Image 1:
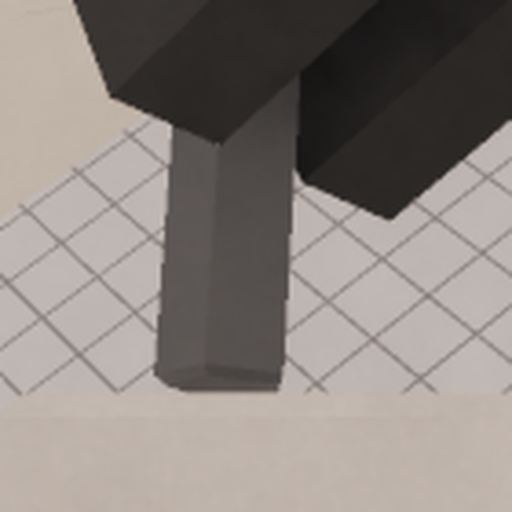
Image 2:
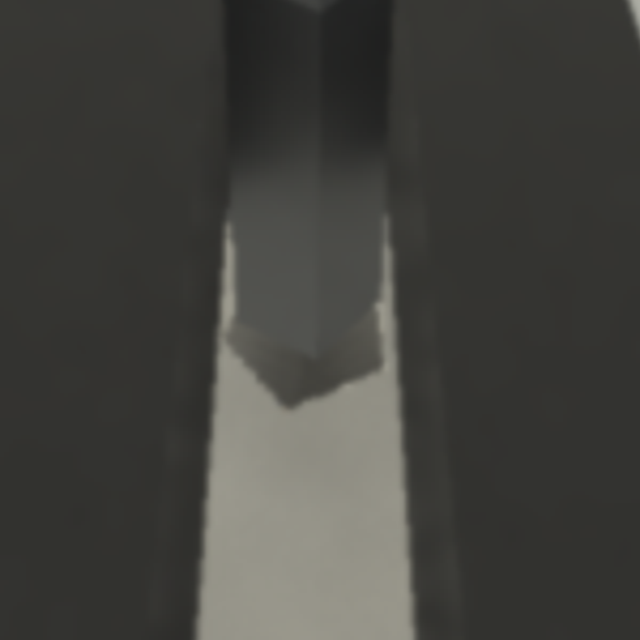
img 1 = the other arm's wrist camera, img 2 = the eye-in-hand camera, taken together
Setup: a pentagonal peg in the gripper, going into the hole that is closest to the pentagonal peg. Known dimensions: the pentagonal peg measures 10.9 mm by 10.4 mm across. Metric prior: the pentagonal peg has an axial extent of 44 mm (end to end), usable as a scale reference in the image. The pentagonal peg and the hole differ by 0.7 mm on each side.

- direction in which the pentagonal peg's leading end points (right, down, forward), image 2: [-0.02, 0.68, 0.73]

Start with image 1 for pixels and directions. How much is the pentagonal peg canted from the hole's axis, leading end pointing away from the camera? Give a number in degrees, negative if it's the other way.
-6

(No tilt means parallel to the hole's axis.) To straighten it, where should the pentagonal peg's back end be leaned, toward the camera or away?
It should be leaned toward the camera.
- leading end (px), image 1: x=223, y=389
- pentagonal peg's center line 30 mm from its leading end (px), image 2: x=306, y=60
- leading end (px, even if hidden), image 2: x=305, y=294

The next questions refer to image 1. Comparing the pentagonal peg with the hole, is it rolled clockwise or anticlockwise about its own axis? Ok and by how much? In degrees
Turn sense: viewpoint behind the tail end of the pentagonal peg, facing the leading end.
anticlockwise, 23°

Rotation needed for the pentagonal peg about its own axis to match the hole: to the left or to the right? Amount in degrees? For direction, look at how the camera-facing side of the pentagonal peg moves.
left, 23°
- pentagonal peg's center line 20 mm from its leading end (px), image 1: x=238, y=156
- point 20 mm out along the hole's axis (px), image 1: x=224, y=205
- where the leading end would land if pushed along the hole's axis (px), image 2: x=312, y=324
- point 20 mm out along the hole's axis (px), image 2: x=277, y=193
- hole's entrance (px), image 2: x=309, y=327
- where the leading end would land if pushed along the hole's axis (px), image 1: x=223, y=448
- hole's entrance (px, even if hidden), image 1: x=222, y=448
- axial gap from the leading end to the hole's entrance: 5 mm

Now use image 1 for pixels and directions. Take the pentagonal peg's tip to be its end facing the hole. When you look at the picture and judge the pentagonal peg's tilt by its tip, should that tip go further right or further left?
The tip should go further right.

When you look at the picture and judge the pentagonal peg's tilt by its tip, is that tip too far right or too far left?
The tip is too far left.
